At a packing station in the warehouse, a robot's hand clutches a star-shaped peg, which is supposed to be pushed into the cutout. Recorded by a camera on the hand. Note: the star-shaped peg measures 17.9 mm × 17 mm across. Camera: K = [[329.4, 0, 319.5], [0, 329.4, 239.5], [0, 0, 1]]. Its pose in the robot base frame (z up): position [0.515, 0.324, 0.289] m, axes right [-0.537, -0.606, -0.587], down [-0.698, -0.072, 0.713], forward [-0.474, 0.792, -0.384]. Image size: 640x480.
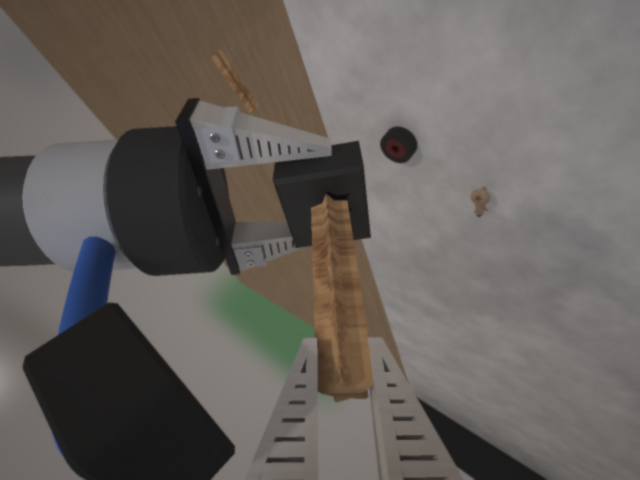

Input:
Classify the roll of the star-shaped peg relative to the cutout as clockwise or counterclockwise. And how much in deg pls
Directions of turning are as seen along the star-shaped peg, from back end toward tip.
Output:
15 degrees clockwise
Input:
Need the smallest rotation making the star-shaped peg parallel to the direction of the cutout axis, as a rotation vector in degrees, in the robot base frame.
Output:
[-1, 1, 0]
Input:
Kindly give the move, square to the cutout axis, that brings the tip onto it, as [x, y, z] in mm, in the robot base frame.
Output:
[-1.7, -1.6, -1.6]
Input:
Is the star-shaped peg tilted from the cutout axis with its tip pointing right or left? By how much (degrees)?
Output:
1 degree left
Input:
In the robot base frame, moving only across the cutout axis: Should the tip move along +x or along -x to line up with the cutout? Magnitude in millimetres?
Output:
2 mm -x
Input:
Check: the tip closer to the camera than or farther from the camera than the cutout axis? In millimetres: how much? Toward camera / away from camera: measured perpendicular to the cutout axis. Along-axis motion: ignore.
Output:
0 mm
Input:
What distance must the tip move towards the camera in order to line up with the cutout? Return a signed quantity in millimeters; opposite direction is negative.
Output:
0
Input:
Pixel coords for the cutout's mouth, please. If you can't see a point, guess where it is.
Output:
(335, 204)
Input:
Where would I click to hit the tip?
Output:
(330, 207)
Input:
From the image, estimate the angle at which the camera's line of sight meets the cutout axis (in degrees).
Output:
39
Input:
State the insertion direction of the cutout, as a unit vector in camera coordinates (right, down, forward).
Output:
[-0.01, -0.71, 0.71]
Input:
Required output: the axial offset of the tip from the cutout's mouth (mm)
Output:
3
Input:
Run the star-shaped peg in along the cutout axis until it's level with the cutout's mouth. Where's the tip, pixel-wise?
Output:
(330, 204)
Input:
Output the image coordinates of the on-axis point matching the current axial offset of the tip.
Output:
(335, 207)
